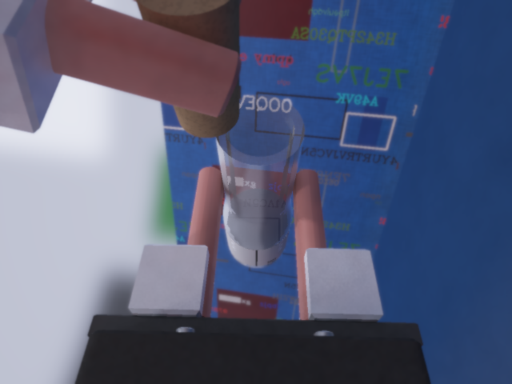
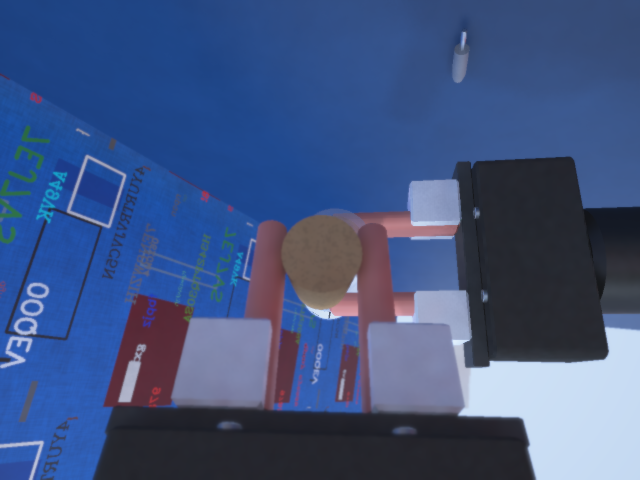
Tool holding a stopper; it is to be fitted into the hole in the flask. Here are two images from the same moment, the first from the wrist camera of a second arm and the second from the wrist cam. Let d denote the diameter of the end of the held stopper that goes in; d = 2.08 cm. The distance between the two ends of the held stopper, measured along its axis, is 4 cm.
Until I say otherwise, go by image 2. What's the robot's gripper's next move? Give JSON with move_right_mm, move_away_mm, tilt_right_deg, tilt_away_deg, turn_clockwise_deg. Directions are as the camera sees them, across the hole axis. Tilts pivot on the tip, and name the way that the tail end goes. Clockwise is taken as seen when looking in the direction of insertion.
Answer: {"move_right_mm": 4.0, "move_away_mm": 16.3, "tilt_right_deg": 0, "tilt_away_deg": 0, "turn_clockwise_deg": 0}
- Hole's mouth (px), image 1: (259, 127)
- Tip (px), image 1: (208, 113)
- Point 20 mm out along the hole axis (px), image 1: (261, 76)
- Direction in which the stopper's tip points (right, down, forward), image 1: [-0.01, 0.48, 0.88]
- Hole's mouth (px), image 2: (335, 242)
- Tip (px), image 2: (321, 283)
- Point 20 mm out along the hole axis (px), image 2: (337, 223)
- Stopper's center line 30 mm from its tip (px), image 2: (321, 261)
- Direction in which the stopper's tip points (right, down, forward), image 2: [0.00, 0.31, 0.95]
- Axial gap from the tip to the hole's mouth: 0.2 mm
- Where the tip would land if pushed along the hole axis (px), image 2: (321, 283)
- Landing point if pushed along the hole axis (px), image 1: (208, 113)
